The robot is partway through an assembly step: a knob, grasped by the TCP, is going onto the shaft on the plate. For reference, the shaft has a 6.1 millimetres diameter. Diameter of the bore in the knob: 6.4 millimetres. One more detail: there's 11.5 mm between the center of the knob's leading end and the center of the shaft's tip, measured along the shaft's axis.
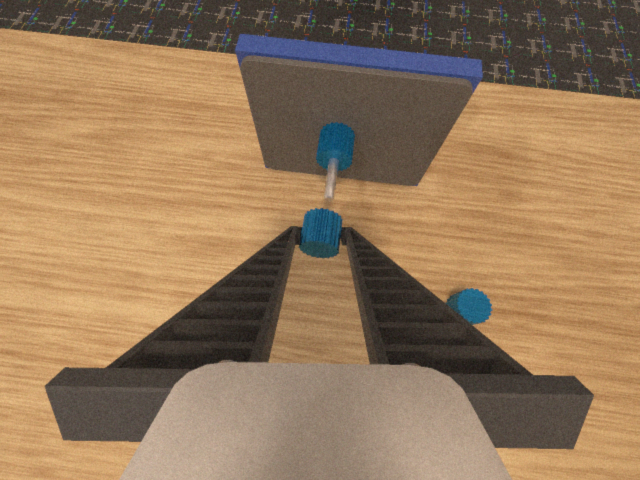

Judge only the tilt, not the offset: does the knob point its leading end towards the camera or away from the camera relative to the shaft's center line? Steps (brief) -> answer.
If it were straight, the knob would be seen about 66° from end-on
It's seen about 59° from end-on
Its rear end leans 66 - 59 = 7° towards the camera, so its leading end points away from the camera
=> away
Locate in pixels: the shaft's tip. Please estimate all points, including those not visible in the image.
[328, 199]
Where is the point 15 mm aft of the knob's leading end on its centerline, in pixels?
[319, 242]
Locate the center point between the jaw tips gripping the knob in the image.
[321, 230]
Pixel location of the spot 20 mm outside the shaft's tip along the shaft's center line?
[324, 231]
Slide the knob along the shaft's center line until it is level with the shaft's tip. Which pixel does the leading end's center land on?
[325, 200]
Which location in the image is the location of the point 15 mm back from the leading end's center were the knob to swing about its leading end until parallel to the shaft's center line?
[319, 243]
